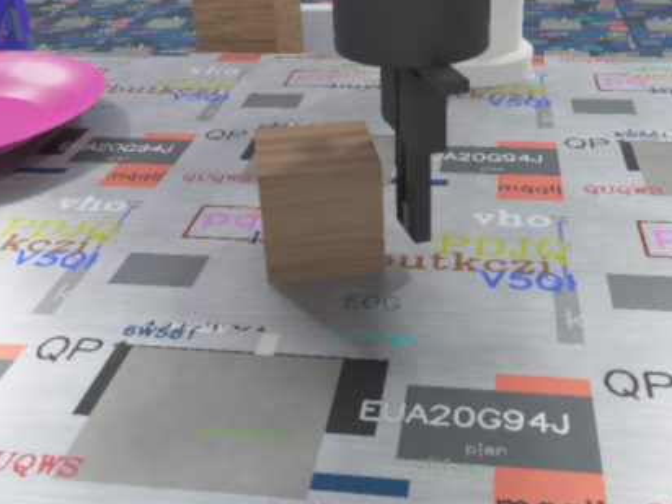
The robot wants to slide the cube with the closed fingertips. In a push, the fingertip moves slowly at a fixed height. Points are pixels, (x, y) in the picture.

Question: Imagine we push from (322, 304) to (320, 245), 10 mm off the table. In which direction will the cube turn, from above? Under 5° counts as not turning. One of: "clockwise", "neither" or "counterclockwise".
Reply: neither
